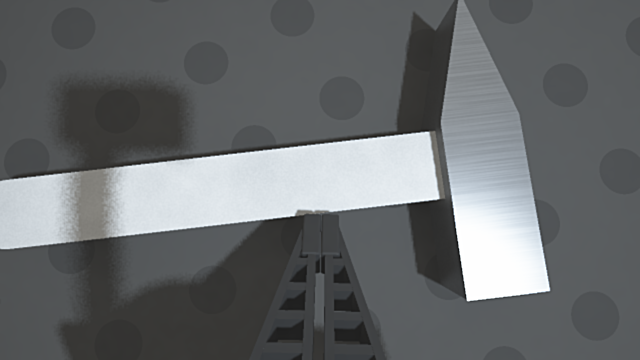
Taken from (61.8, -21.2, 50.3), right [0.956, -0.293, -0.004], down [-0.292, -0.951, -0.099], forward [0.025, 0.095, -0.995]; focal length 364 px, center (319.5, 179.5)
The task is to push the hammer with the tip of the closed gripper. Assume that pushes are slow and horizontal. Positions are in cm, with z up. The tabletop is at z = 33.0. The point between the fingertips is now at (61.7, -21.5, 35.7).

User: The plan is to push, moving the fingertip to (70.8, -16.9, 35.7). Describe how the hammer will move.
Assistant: It slides, and turns clockwise by about 70° (seen from above).

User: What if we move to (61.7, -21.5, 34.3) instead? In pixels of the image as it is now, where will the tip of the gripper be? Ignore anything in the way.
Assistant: (321, 223)

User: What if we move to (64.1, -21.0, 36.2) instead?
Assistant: (376, 194)
